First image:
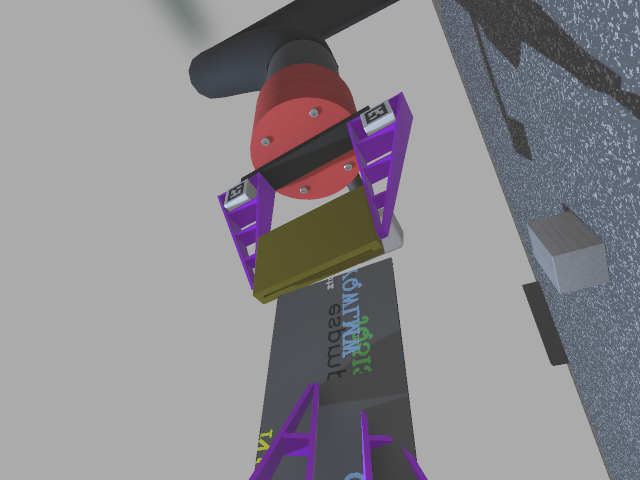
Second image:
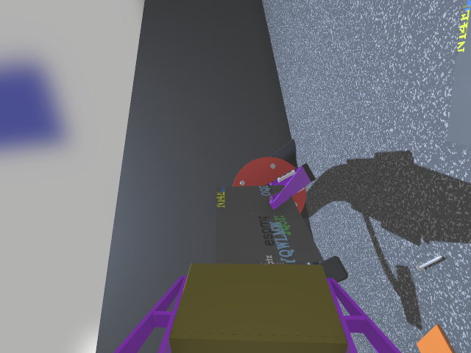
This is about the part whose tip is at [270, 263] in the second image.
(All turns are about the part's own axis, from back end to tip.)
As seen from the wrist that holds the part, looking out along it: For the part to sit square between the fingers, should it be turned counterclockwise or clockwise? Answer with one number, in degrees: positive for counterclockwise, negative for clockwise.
-30
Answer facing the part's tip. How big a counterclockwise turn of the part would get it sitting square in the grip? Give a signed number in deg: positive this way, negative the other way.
30
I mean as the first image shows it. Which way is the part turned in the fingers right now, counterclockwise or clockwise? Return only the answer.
counterclockwise
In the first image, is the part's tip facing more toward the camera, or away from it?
away
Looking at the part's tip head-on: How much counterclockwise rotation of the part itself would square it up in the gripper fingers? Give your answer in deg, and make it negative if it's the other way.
30
